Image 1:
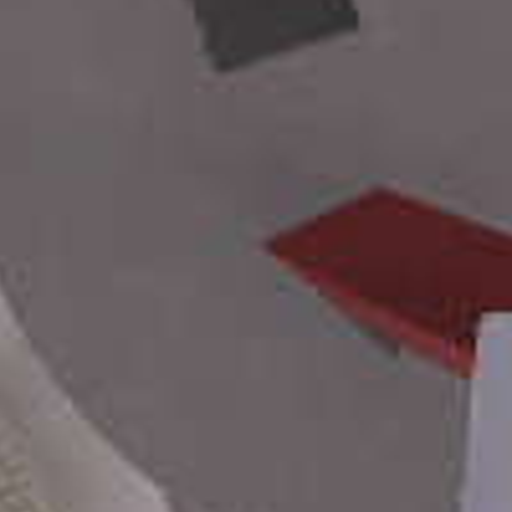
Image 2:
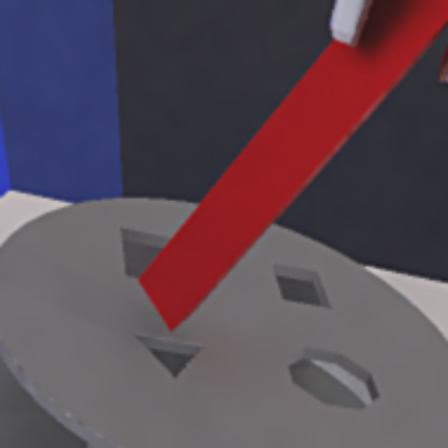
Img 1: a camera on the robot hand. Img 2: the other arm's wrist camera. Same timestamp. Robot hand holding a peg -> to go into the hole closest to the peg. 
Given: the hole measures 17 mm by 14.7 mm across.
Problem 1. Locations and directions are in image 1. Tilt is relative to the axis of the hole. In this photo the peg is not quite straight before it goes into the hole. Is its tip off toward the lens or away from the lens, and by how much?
Away from the lens, 11°
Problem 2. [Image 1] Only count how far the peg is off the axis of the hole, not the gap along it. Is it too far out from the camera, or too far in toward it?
Too far in toward the camera, 5.9 mm.
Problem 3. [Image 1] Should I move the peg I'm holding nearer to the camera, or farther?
I should move it farther.
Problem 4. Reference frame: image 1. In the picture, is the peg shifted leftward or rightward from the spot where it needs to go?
It's shifted leftward.
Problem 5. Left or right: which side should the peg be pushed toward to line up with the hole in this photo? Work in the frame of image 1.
right
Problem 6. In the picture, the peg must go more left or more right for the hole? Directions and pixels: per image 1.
More right
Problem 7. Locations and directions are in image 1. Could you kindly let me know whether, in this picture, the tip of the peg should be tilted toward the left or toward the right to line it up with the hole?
The tip should be tilted toward the right.
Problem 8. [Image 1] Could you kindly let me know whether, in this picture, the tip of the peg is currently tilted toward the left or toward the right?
The tip is tilted toward the left.
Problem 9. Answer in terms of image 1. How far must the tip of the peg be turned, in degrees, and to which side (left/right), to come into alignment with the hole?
23 degrees, right
